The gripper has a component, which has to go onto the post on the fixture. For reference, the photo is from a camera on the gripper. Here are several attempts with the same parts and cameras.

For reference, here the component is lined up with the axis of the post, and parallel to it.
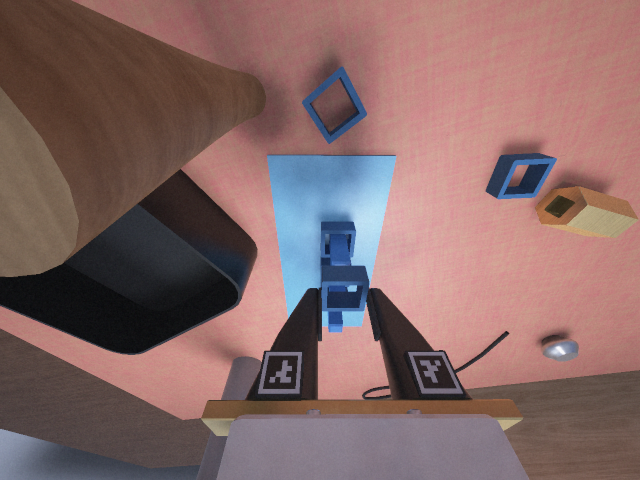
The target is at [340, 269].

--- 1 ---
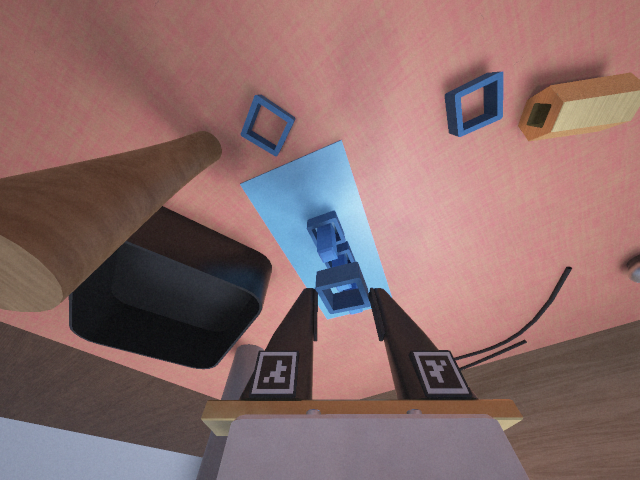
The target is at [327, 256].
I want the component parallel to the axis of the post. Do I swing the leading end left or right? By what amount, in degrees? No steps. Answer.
3° left

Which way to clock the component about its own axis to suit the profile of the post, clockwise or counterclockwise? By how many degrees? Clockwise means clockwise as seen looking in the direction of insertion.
1° counterclockwise

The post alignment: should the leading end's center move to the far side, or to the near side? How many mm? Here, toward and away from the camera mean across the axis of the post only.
2.0 mm to the far side

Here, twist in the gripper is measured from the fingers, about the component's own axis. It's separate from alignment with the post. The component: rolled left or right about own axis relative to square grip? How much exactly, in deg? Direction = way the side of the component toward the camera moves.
21° left
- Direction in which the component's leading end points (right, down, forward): [0.04, -0.59, 0.81]

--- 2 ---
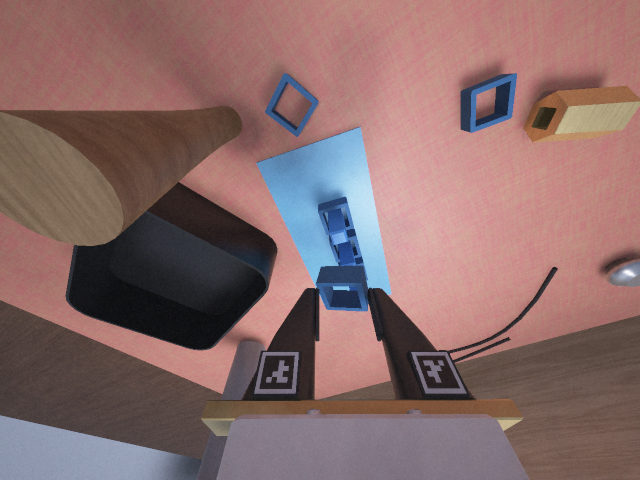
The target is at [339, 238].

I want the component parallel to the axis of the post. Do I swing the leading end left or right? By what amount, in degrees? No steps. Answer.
14° left

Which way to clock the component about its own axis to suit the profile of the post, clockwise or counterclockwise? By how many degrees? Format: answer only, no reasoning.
3° counterclockwise

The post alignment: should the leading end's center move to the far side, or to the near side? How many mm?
4.5 mm to the near side

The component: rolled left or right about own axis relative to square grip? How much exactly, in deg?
16° left
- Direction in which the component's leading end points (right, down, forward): [0.22, -0.63, 0.74]

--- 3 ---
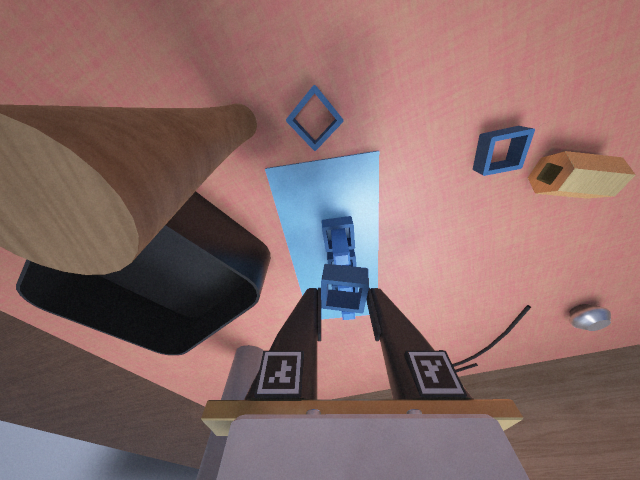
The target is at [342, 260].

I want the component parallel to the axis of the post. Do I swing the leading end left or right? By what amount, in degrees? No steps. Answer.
8° left

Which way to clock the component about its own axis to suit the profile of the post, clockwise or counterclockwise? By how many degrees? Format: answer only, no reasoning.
9° counterclockwise

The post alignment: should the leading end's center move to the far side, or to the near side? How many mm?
5.9 mm to the far side

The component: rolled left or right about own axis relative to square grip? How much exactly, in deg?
0°
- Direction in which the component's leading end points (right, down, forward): [0.14, -0.59, 0.79]

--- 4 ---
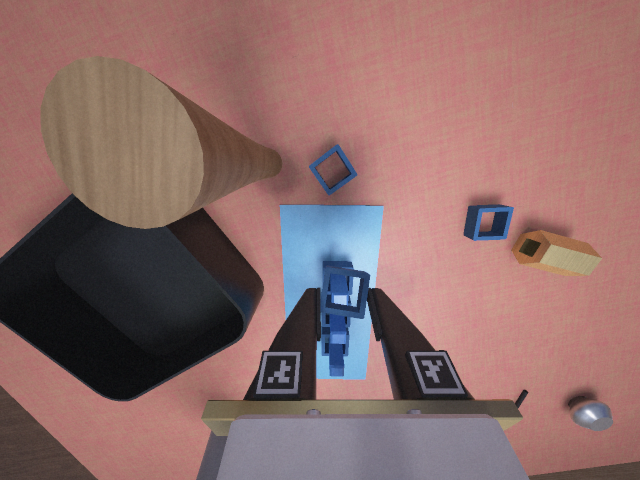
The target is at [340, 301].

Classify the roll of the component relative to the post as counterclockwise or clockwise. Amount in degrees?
8° clockwise

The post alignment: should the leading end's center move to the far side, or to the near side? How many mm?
19.4 mm to the far side

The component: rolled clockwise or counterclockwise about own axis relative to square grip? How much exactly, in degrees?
9° clockwise
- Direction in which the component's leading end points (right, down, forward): [0.04, 0.04, 1.00]

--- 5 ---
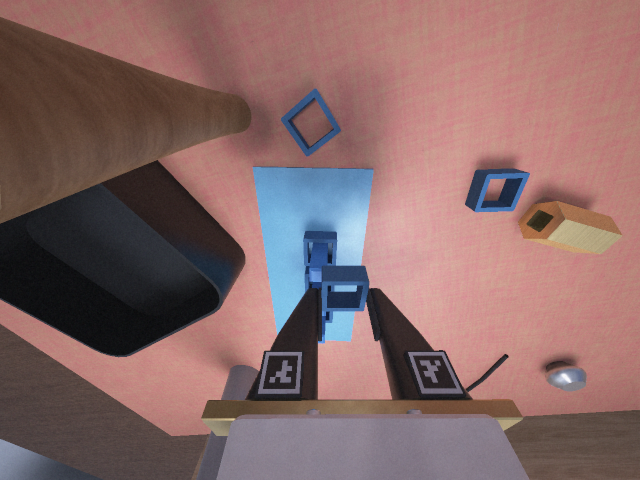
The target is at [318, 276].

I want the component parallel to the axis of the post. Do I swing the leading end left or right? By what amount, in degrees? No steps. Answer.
3° right

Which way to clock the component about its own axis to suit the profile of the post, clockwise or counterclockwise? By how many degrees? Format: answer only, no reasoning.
0°

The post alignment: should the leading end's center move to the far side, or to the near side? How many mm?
5.0 mm to the far side

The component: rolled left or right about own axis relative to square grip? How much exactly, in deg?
0°
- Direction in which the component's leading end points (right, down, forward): [0.00, -0.58, 0.82]

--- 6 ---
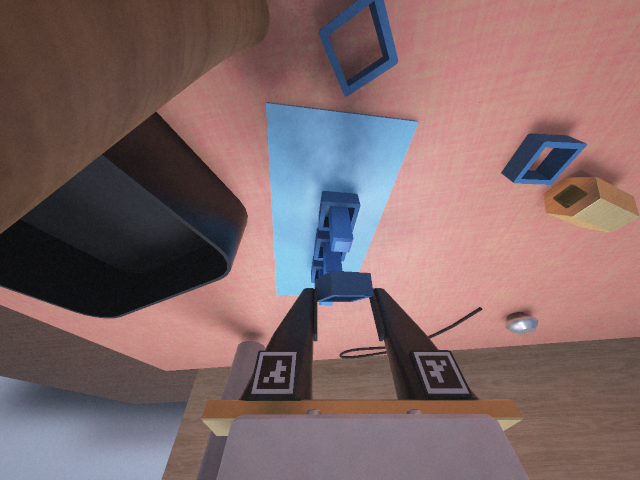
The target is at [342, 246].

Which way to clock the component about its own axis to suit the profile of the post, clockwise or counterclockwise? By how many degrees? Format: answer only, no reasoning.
15° counterclockwise

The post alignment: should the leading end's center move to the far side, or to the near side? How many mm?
12.4 mm to the near side

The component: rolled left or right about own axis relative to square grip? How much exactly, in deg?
21° right
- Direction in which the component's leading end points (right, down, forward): [-0.04, -0.92, 0.39]

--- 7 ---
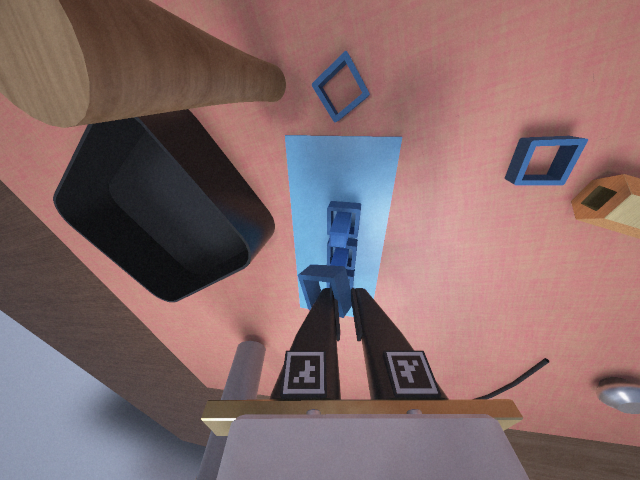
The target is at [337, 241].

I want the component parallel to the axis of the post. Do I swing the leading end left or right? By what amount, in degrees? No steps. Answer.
20° left

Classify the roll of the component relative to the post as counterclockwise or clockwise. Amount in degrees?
18° counterclockwise

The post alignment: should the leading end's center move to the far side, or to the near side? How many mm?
12.7 mm to the near side

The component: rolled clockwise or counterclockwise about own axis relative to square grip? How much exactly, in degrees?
17° counterclockwise
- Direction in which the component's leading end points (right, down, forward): [0.54, -0.39, 0.75]
